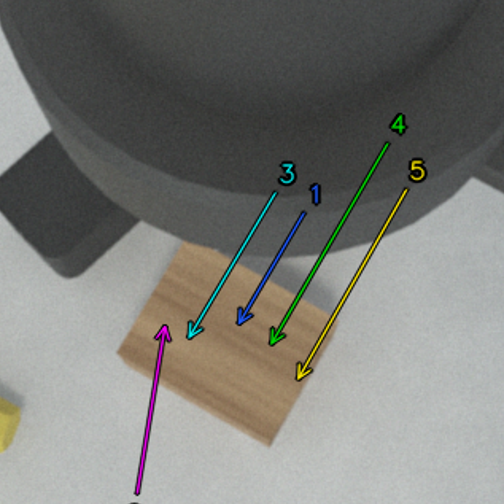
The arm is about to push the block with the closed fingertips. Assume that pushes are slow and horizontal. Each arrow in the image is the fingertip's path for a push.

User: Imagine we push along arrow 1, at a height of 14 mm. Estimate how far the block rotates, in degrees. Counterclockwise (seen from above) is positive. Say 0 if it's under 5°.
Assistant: 0
